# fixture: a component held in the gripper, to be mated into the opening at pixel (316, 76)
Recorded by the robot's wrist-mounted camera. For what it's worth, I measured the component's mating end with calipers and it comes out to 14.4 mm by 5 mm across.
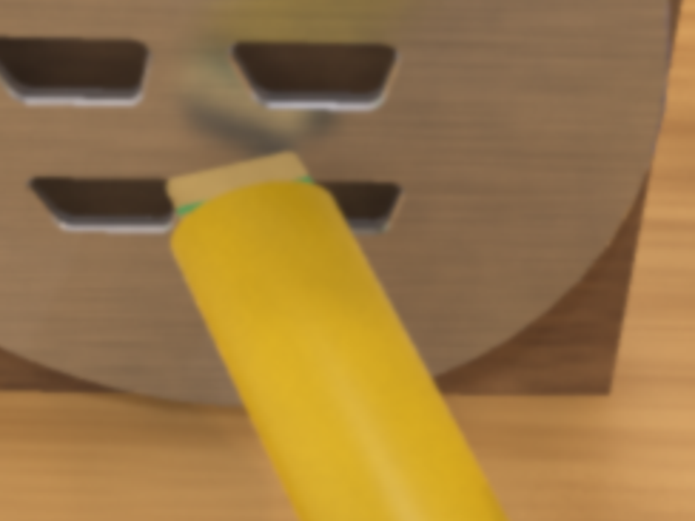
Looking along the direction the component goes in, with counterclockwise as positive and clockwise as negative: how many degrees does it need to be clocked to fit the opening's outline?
3.2°
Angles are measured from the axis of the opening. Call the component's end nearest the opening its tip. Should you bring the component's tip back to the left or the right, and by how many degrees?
The right, 22.2°
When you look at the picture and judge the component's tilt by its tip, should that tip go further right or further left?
The tip should go further right.
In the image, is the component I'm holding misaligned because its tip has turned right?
No
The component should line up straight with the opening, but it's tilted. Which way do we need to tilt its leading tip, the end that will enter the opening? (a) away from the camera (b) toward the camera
b
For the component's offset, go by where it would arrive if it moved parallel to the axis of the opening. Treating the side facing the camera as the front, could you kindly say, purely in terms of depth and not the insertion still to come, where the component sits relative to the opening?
Behind it
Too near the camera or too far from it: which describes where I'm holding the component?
Too far from it.
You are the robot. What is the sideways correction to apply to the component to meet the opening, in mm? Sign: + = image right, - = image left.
+7.8 mm
